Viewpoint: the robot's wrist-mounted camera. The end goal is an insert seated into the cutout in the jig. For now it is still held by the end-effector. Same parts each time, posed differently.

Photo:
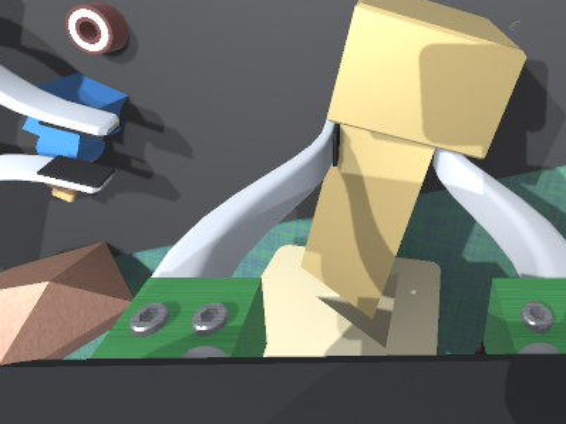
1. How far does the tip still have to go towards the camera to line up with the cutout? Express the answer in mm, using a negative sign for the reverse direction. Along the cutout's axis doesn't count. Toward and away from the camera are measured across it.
6.4
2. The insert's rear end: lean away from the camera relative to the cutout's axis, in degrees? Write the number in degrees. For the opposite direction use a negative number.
-3

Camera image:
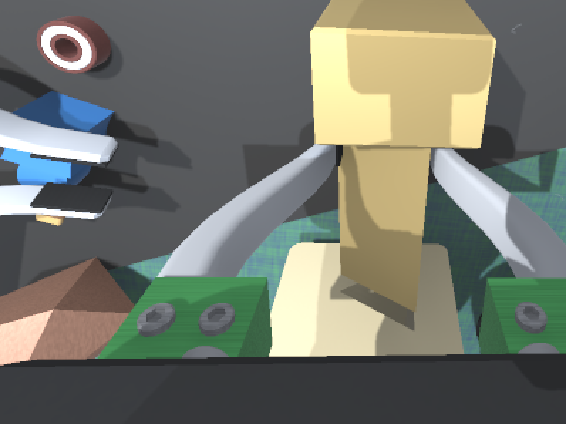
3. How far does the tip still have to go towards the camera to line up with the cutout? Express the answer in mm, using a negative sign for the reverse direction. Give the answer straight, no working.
0.0
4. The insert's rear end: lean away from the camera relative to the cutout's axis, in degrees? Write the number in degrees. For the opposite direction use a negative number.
0
